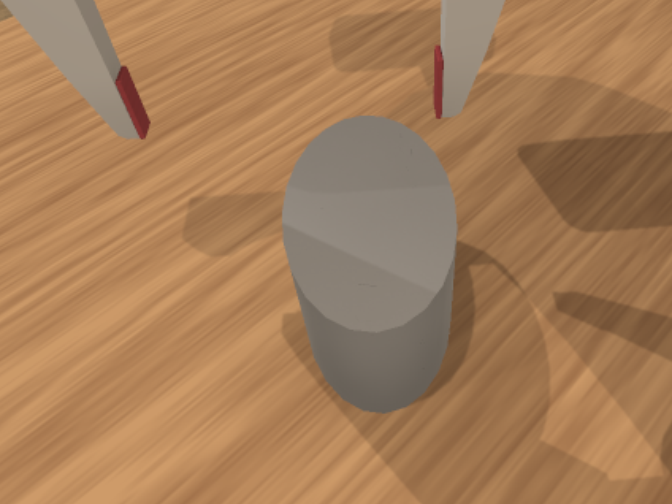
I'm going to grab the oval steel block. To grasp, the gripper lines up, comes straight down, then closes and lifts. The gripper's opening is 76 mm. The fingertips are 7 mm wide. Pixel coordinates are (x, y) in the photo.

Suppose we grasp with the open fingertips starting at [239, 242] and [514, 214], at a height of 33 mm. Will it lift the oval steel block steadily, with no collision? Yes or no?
Yes
